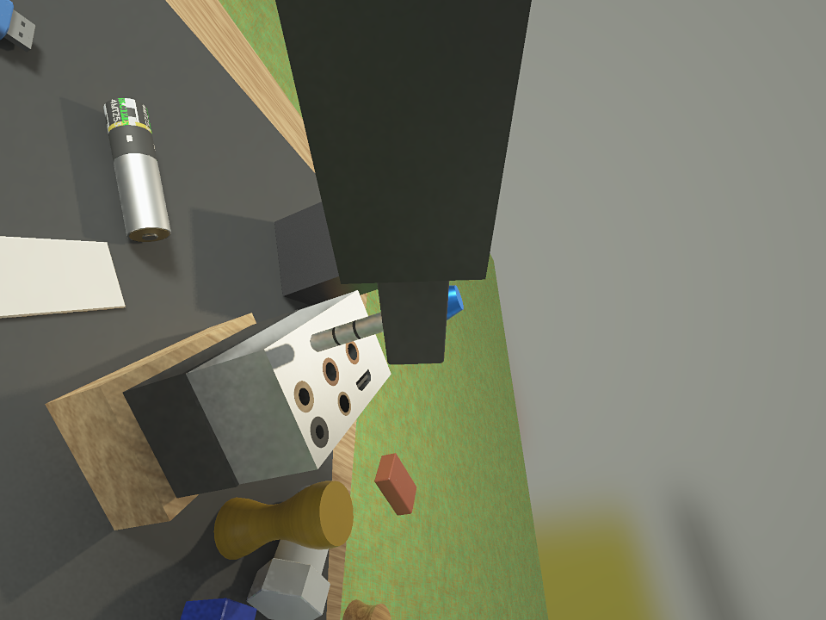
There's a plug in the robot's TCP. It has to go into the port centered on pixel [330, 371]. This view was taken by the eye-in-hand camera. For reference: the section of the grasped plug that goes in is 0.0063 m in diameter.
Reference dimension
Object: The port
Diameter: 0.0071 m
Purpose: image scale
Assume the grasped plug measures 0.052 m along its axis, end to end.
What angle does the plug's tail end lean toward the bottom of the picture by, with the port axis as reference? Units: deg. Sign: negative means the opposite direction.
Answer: -1
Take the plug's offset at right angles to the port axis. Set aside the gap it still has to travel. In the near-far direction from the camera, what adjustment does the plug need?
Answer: Move it farther from the camera.
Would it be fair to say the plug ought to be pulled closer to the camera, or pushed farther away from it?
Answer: pushed
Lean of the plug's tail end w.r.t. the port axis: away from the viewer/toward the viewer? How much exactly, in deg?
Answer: Away, 5°
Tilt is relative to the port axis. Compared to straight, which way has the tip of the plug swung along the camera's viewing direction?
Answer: Toward the camera
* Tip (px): [313, 343]
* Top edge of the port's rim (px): [328, 362]
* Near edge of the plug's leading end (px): [310, 344]
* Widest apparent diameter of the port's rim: 19 px
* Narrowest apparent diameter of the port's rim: 10 px
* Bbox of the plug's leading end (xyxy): [309, 337, 316, 350]
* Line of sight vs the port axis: 58°
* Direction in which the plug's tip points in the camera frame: [-0.92, 0.29, 0.26]
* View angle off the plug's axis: 62°
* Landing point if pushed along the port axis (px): [301, 347]
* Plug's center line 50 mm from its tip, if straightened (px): [450, 302]
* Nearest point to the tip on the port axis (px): [342, 368]
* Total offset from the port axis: 18.1 mm
